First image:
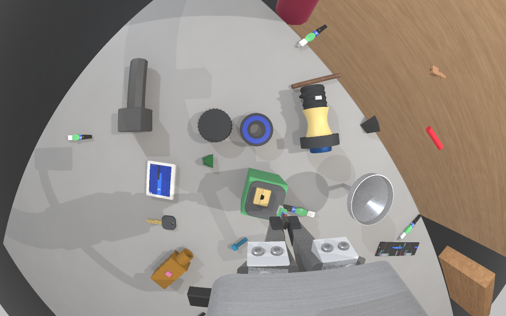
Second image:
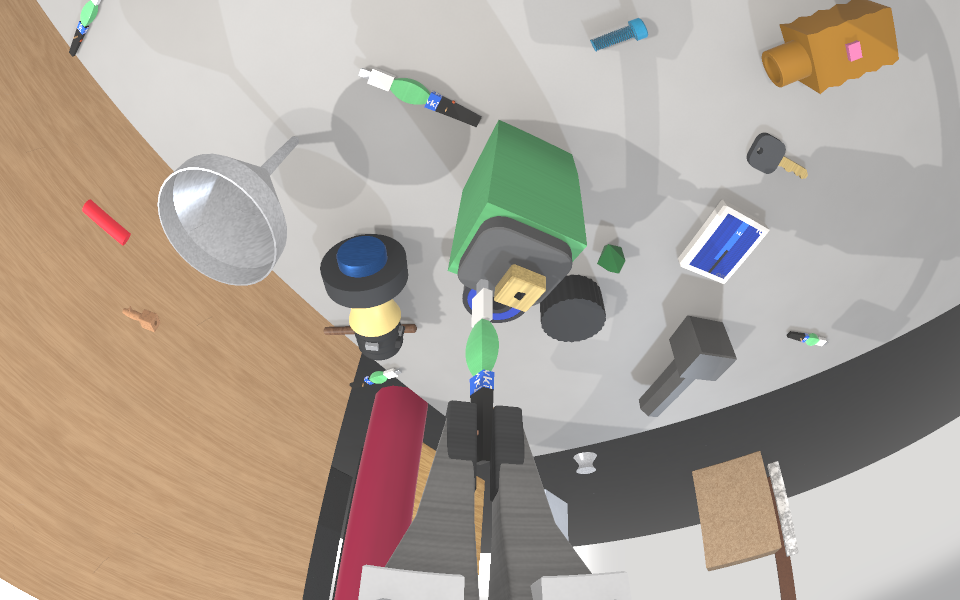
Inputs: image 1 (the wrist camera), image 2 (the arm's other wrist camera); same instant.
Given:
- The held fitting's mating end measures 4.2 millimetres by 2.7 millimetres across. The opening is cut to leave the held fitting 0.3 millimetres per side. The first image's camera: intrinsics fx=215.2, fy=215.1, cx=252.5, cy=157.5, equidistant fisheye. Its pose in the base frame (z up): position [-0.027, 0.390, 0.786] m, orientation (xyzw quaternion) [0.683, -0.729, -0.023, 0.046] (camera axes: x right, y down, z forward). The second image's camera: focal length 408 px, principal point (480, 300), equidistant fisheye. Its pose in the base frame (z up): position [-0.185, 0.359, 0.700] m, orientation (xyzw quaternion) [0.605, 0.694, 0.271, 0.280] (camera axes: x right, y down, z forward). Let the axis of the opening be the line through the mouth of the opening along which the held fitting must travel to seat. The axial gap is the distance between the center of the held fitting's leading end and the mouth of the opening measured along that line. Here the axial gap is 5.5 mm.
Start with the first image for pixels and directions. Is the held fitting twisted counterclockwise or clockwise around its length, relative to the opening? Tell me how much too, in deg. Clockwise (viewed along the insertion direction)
Can't tell exactly from this view: somewhere between 27 degrees clockwise and 4 degrees counterclockwise. A closer look or another angle would help.
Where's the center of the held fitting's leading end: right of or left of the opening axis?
right
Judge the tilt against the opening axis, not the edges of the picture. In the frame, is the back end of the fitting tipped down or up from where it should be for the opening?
up
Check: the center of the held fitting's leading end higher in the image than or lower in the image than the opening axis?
lower
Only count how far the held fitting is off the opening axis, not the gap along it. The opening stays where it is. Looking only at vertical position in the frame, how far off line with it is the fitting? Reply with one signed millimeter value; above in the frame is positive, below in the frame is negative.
-10 mm
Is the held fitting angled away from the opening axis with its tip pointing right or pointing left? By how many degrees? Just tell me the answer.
6 degrees right
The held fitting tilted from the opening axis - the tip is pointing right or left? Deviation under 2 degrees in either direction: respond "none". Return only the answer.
right
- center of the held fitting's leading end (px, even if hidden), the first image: (279, 208)
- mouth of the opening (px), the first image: (262, 197)
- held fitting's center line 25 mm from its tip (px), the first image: (281, 214)
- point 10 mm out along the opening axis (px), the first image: (263, 199)
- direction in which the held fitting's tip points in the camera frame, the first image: [0.05, 0.04, 1.00]
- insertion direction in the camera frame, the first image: [-0.06, 0.01, 1.00]
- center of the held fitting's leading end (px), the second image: (482, 282)
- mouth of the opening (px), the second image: (519, 295)
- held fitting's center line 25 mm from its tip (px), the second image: (481, 348)
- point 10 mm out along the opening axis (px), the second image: (518, 318)
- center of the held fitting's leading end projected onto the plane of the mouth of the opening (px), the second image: (483, 270)
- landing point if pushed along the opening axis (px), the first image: (278, 207)
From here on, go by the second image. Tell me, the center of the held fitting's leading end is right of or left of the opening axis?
left
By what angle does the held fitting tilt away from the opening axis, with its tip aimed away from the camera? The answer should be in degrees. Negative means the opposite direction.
-3
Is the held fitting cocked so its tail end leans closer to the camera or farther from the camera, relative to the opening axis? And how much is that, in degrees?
3 degrees farther
